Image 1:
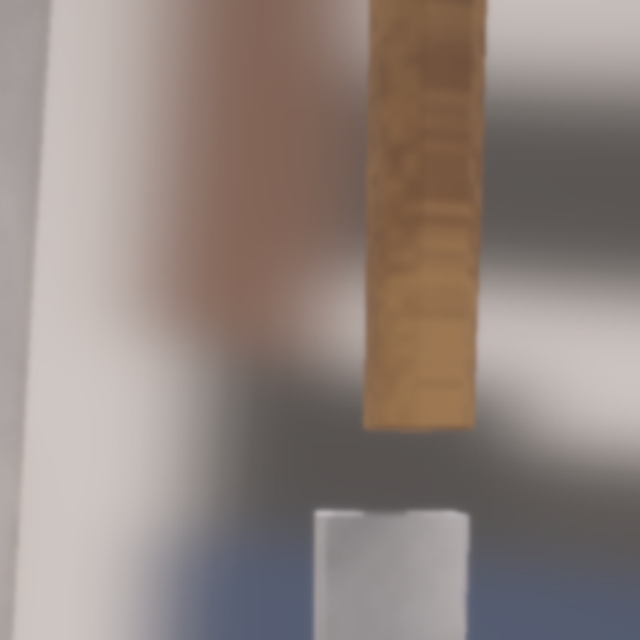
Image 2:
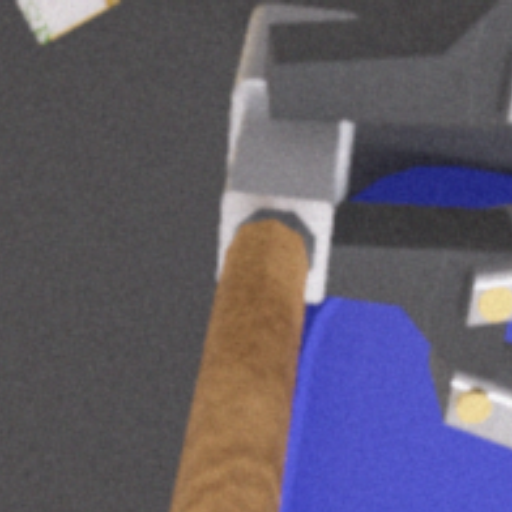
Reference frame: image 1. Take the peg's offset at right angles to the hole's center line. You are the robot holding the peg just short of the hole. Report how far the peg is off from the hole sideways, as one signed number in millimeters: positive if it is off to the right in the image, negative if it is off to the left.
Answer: +2.3 mm

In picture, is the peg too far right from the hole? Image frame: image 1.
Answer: Yes

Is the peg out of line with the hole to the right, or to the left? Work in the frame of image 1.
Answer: right
